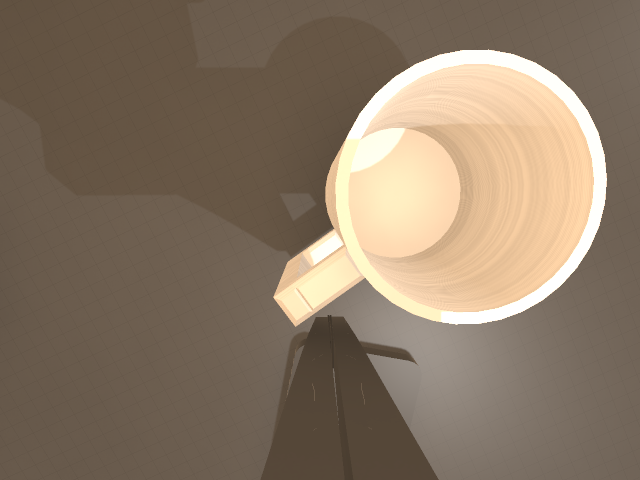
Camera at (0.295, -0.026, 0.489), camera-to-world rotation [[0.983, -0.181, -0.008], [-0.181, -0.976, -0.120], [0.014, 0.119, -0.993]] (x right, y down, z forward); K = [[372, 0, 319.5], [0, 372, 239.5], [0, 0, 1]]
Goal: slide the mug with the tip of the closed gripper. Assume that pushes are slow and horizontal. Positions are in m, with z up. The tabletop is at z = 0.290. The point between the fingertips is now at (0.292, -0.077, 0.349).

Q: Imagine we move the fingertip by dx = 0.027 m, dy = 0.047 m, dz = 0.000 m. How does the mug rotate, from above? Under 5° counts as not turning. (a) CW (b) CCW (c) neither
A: a

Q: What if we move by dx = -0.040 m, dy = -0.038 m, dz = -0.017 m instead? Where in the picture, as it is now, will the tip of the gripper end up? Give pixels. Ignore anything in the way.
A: (255, 409)

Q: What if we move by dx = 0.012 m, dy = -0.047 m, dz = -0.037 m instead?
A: (367, 384)

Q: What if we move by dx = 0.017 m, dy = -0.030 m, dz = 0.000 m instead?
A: (384, 390)

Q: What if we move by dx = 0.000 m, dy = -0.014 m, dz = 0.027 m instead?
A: (340, 398)

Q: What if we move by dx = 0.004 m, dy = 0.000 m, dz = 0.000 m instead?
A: (340, 325)

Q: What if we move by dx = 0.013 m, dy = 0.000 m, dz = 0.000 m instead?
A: (362, 321)

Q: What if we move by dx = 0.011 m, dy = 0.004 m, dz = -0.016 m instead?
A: (352, 300)
